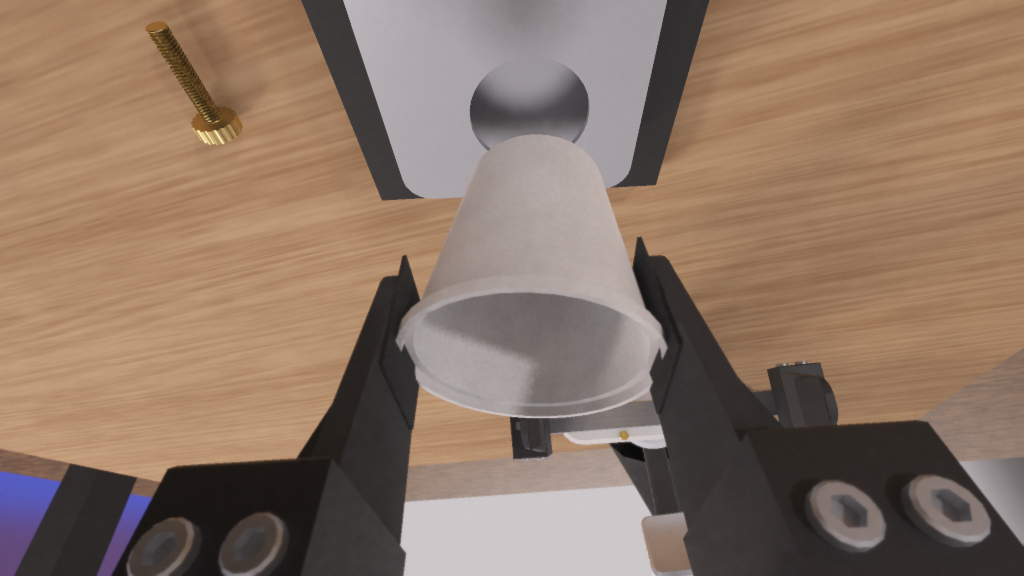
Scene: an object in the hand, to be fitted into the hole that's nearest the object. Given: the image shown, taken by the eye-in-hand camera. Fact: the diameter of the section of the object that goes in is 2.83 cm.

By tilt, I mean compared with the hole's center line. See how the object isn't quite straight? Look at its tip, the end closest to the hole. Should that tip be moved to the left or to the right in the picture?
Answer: Left
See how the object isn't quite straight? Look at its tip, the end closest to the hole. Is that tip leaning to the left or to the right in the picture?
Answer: Right
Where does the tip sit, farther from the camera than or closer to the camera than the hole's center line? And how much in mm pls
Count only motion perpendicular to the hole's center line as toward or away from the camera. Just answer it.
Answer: Closer, 11 mm
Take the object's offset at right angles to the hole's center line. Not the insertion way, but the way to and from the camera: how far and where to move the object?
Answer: 11 mm farther from the camera
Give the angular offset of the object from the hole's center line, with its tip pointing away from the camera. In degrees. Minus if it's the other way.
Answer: 3
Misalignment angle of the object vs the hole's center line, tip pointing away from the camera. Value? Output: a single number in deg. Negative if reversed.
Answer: 3
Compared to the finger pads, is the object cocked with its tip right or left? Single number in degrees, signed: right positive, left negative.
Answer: 6
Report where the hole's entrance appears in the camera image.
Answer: (529, 116)
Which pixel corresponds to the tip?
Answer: (535, 191)
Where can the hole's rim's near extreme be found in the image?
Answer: (524, 57)
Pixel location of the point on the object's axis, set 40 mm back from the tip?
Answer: (529, 354)
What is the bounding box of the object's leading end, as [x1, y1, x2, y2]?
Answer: [470, 134, 601, 236]
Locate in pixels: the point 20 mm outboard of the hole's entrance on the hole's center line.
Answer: (532, 162)
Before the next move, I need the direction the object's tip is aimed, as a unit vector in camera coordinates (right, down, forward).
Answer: [0.06, -0.81, 0.59]
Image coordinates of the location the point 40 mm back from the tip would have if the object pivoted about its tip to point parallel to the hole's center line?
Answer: (548, 359)
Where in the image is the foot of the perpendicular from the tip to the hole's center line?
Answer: (537, 225)
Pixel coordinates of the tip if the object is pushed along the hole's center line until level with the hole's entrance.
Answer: (527, 81)
